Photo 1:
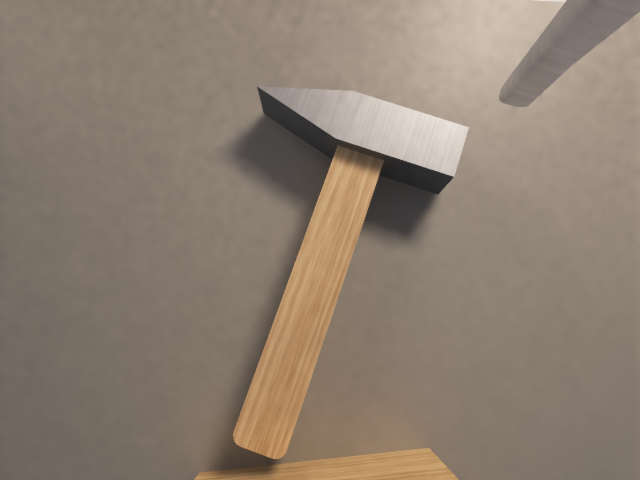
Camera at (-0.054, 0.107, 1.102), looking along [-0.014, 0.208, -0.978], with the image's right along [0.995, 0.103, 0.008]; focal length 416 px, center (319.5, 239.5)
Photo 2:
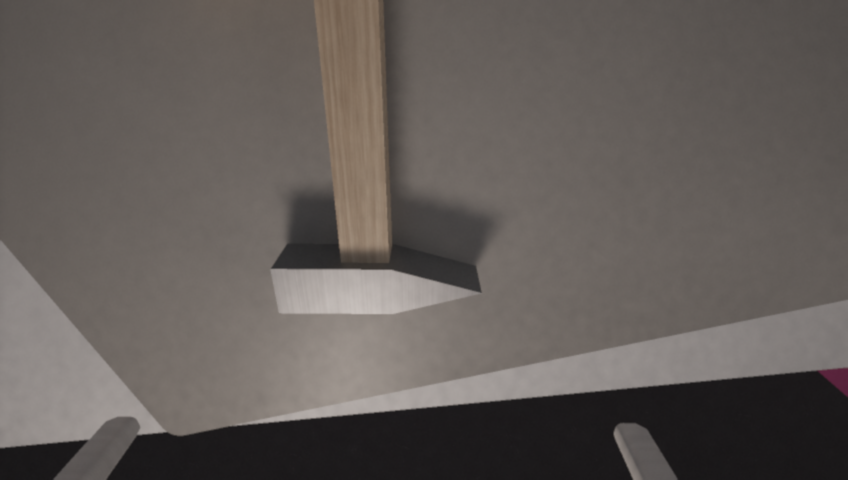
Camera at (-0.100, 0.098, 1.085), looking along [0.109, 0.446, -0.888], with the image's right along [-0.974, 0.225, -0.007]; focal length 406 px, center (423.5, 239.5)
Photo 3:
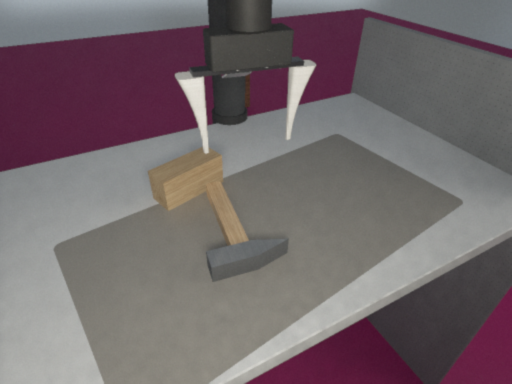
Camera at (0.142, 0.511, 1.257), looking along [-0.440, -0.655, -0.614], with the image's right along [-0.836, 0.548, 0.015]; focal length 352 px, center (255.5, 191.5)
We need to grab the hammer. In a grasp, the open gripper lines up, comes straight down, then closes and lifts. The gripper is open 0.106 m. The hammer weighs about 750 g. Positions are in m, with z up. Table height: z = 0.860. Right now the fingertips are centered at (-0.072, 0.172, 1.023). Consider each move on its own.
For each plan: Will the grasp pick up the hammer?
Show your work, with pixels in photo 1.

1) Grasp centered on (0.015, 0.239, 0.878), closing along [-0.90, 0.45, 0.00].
Open fingertips: (378, 71) and (535, 160)
Their height above the table: 0.018 m
Way in: clear.
Between the pads: nothing. They close 0.008 m to the side of it.
Answer: No.

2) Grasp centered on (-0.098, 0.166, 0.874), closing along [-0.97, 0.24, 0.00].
Open fingertips: (164, 185) and (338, 246)
Their height above the table: 0.014 m
Way in: a finger hits the hammer at (347, 247).
Answer: No.
